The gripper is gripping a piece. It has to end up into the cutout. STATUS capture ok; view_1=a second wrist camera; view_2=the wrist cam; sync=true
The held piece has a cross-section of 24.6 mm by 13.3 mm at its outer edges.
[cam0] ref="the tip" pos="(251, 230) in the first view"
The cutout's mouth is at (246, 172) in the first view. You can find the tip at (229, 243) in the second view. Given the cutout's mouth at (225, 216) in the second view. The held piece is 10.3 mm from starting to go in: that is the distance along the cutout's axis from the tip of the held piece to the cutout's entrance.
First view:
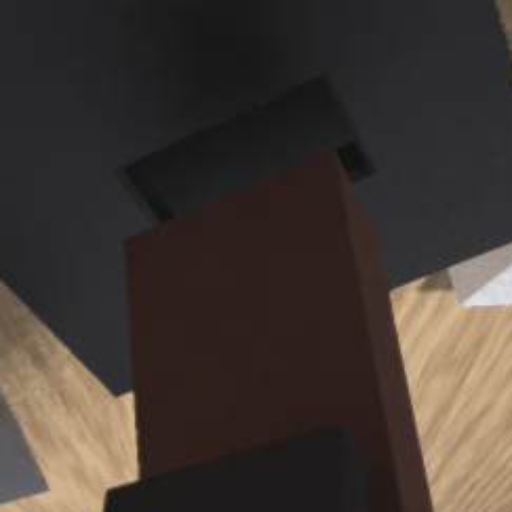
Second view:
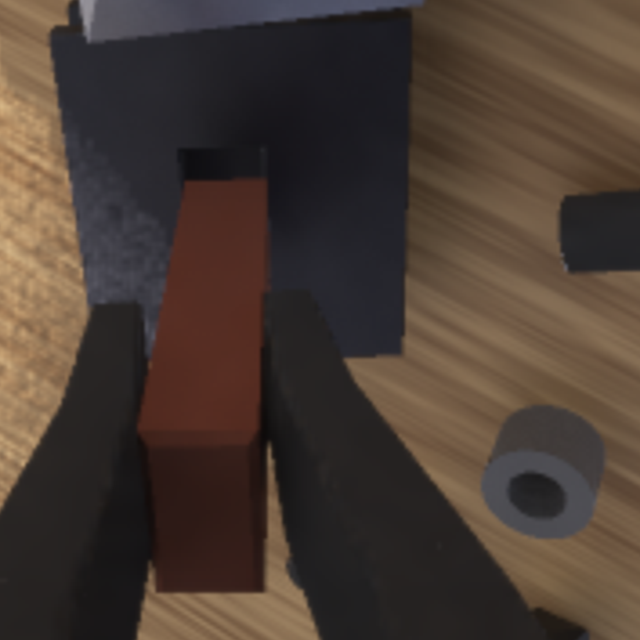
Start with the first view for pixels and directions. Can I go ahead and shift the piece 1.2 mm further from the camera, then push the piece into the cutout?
Yes. It's already straight, so go ahead.

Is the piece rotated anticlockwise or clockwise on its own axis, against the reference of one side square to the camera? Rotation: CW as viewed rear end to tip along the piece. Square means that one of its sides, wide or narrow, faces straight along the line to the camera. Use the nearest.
Anticlockwise
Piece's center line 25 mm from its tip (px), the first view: (275, 411)
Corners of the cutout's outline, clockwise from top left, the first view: (121, 173), (324, 79), (368, 170), (179, 251)
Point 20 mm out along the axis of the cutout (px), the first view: (264, 303)
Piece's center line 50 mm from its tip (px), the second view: (212, 423)
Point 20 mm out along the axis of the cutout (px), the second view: (219, 270)
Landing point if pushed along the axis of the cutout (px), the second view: (232, 216)
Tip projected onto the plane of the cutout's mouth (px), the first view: (242, 164)

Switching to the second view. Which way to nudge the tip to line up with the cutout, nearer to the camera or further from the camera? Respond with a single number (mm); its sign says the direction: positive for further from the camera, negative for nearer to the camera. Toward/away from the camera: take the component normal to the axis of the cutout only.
+0.1

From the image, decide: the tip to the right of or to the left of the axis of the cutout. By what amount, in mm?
Right, 1.2 mm

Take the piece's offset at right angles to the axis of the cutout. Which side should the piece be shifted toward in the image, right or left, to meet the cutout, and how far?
Left, 1.2 mm
